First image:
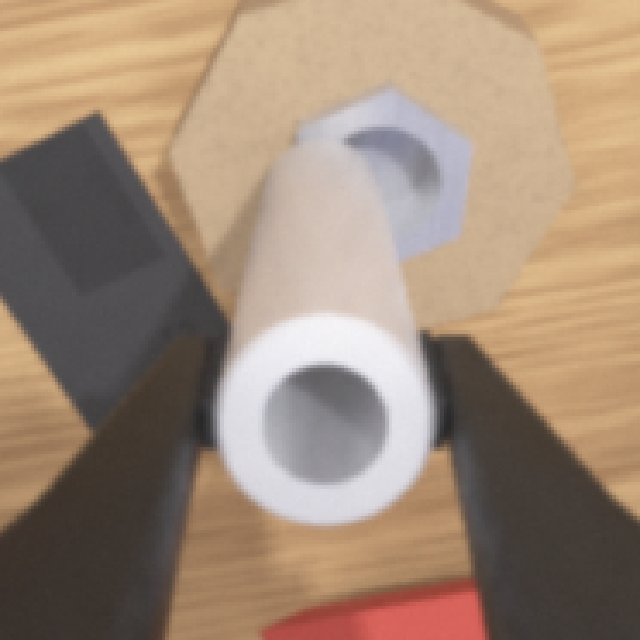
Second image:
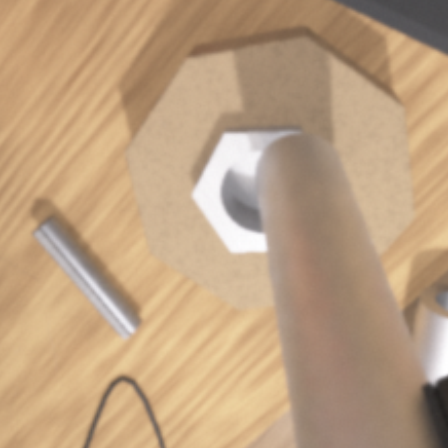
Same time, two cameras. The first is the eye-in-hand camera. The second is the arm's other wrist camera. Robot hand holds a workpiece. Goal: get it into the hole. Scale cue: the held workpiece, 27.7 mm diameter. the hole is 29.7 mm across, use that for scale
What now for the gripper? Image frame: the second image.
Tilt the workpiece's back end 7° left and 9° towards the camera, pivoting on its tip. Shift the workpiece 10.7 mm left and 9.4 mm away from the camera. Then slide it straight in.
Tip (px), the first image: [321, 195]
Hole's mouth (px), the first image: [380, 184]
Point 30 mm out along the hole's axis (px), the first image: [387, 238]
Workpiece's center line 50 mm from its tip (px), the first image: [322, 251]
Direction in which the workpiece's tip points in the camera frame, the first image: [-0.01, -0.13, 0.99]
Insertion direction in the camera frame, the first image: [0.00, -0.31, 0.95]
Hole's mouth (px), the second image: [264, 193]
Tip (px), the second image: [297, 172]
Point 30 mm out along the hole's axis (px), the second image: [261, 231]
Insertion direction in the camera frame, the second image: [0.08, -0.37, 0.92]
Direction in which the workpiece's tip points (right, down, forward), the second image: [-0.04, -0.51, 0.86]
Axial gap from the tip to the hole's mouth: 4.8 mm
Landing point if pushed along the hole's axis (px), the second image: [297, 167]
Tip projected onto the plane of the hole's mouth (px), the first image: [321, 188]
